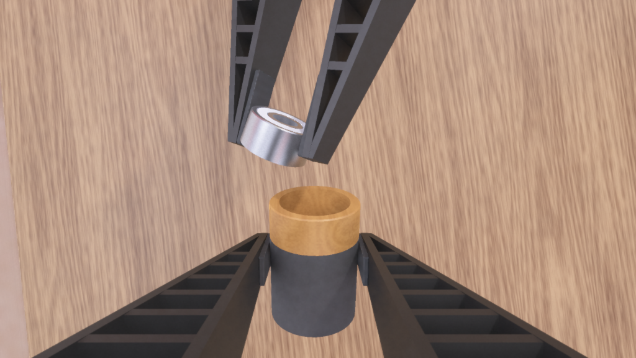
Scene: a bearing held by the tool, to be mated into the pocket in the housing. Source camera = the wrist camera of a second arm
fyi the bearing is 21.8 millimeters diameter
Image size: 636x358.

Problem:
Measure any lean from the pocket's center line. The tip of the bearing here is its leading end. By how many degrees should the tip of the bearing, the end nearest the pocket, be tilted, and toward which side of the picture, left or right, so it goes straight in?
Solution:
22° to the right
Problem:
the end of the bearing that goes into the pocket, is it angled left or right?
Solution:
left
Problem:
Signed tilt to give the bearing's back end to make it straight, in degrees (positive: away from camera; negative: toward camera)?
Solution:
+3°
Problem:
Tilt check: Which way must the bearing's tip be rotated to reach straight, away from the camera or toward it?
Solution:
The tip must be rotated 3° toward the camera.
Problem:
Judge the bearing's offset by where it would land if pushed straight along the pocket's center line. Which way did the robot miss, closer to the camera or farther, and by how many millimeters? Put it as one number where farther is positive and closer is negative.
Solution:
+4.8 mm
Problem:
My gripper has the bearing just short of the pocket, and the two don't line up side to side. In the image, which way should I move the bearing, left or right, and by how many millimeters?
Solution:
Right, 13.0 mm
